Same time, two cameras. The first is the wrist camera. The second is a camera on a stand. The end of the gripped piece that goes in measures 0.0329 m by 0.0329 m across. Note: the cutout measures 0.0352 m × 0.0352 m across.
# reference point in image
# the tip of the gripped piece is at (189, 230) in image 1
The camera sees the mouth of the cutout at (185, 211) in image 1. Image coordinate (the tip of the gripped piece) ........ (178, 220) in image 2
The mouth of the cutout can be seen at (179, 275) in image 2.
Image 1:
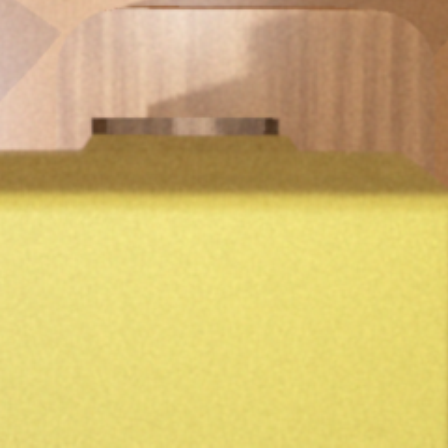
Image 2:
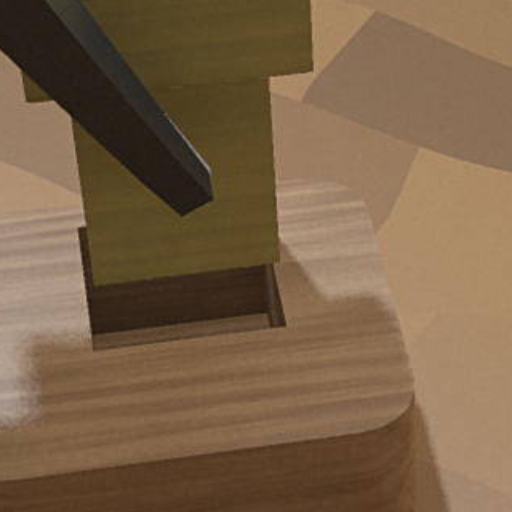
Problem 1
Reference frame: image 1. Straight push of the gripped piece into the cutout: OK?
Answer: Not yet. Move the gripped piece 0.8 mm to the left. Then push it straight in.
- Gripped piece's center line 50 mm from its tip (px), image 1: (188, 373)
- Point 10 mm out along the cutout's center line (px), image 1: (184, 226)
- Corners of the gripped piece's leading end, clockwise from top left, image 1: (100, 140), (280, 141), (278, 319), (99, 319)
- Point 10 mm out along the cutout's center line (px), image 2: (175, 235)
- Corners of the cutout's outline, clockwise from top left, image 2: (77, 227), (260, 205), (286, 326), (92, 351)
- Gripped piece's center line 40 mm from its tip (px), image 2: (159, 39)
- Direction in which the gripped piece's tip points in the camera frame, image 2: [-0.02, 0.72, 0.69]
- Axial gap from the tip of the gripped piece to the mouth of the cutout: 14.2 mm
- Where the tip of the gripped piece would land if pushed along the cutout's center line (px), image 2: (183, 278)
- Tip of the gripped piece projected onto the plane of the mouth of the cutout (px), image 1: (189, 207)
